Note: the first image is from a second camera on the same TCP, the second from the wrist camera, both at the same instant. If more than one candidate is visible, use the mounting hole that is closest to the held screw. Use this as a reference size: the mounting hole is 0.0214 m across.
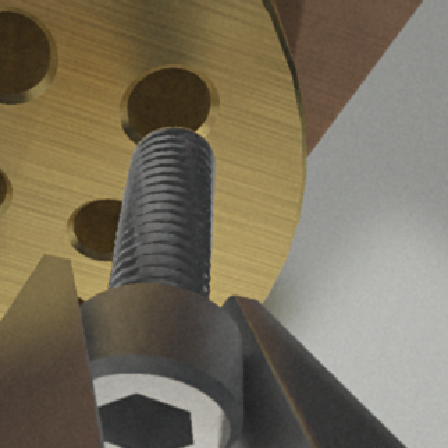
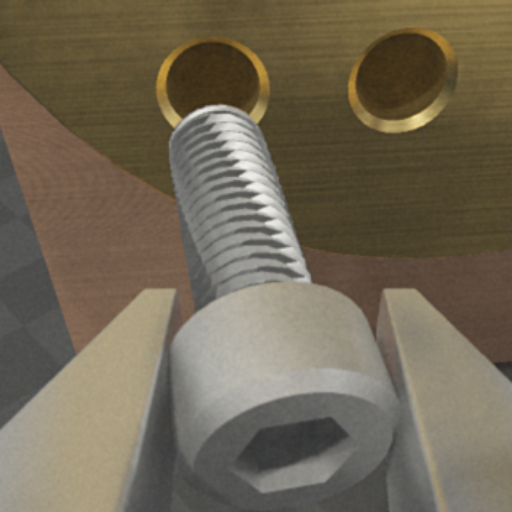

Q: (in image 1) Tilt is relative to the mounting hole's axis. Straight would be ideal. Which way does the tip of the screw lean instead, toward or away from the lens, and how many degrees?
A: Away from the lens, 2°
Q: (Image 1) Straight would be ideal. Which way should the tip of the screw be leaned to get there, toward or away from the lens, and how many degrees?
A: Toward the lens, 2°
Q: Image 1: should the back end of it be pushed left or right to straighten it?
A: right
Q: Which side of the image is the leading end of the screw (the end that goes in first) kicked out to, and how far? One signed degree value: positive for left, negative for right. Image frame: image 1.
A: -5°
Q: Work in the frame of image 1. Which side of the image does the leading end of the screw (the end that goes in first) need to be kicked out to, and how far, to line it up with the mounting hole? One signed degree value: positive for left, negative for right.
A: 5°
